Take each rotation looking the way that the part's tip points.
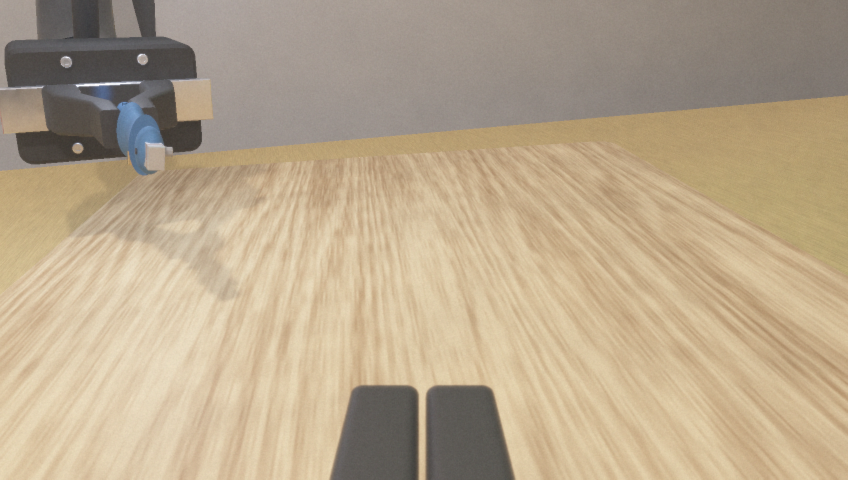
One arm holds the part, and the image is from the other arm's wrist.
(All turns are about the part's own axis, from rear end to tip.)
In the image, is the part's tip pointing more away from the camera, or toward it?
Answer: Toward

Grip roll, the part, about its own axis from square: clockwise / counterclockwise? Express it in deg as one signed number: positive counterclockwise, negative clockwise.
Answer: 7
